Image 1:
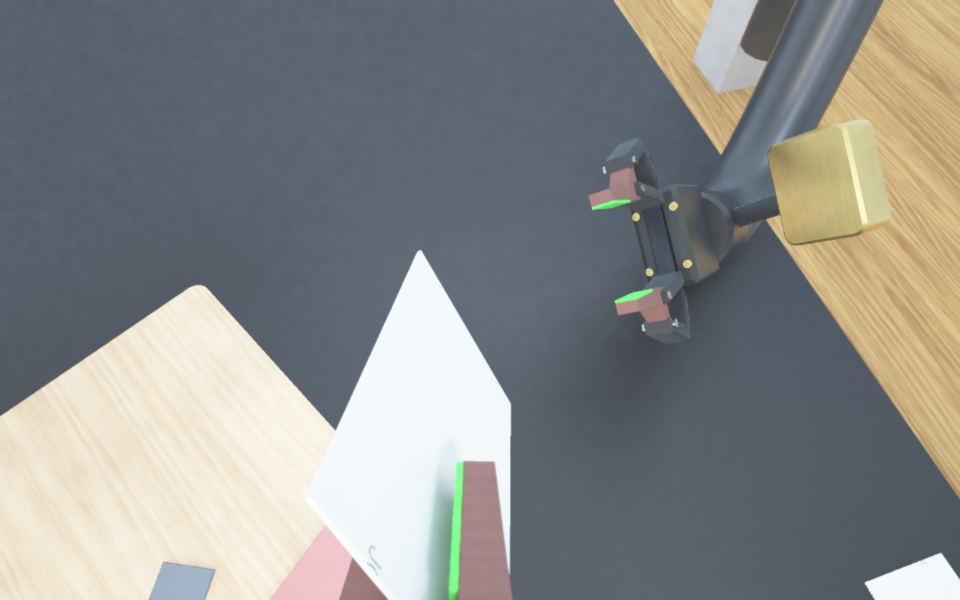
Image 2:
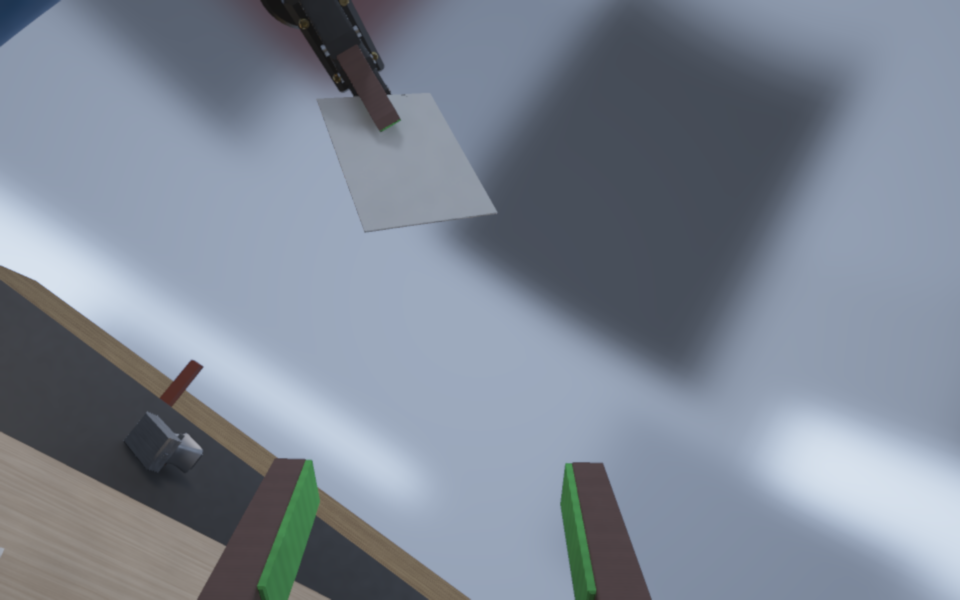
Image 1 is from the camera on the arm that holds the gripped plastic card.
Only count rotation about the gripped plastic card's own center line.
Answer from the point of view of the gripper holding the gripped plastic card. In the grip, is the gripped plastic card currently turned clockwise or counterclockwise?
Counterclockwise
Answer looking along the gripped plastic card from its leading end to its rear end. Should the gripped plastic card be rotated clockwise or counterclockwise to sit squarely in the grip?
Counterclockwise
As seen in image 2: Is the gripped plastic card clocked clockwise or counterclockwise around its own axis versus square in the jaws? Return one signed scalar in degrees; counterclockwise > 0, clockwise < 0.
-28
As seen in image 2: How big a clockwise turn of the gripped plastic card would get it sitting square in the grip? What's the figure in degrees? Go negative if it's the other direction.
-28
